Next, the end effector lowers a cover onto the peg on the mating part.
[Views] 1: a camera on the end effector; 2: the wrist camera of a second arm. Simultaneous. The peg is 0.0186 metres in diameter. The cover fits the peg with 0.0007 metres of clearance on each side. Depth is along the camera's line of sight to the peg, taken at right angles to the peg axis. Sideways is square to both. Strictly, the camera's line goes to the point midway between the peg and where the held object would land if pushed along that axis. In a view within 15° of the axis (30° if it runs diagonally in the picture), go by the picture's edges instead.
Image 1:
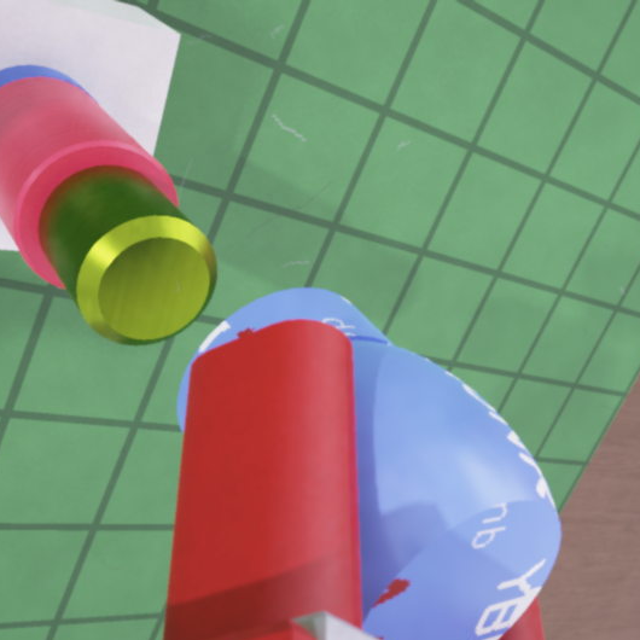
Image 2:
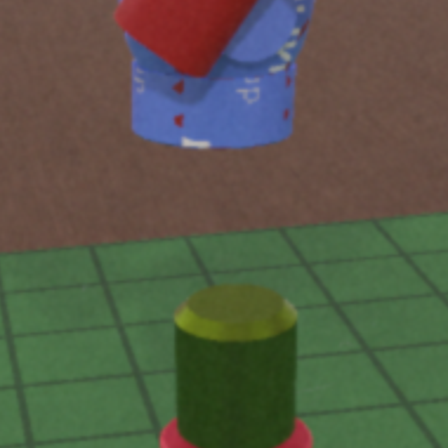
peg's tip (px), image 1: (155, 289)
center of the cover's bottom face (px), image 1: (276, 378)
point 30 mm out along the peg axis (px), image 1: (254, 415)
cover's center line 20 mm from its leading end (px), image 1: (374, 495)
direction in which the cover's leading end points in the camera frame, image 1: [-0.55, -0.52, 0.65]
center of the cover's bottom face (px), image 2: (211, 130)
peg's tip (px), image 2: (235, 302)
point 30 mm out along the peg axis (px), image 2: (234, 108)
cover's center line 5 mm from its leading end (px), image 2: (212, 95)
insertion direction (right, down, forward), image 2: [0.04, 0.90, 0.44]
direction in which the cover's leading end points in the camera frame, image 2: [0.00, 0.92, 0.38]
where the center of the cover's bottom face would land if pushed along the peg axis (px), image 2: (213, 294)
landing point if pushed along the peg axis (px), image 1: (188, 277)
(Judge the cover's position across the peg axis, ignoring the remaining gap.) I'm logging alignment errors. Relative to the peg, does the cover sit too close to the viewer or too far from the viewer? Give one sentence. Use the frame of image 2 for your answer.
It sits too far from the viewer.
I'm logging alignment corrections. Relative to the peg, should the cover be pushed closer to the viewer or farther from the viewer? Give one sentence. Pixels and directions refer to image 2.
It should be pushed closer to the viewer.
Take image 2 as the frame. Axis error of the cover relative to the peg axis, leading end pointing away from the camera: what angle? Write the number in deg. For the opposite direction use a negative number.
-4
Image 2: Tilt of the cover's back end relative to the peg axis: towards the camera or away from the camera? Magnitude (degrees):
4° away
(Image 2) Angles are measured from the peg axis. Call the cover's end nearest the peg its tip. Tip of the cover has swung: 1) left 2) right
1
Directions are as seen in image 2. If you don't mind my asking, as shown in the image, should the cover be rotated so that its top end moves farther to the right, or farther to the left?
Its top end should move 2° farther to the left.
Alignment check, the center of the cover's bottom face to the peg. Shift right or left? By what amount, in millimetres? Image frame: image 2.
3.3 mm right
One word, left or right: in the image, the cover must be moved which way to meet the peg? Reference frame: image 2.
right
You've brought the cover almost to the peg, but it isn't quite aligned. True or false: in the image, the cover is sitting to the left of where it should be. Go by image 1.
False
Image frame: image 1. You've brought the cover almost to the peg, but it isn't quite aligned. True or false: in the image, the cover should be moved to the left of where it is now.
True
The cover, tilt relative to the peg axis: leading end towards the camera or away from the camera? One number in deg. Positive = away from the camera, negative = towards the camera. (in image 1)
-4
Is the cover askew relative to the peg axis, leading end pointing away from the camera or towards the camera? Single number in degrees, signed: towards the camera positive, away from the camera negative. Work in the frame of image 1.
4
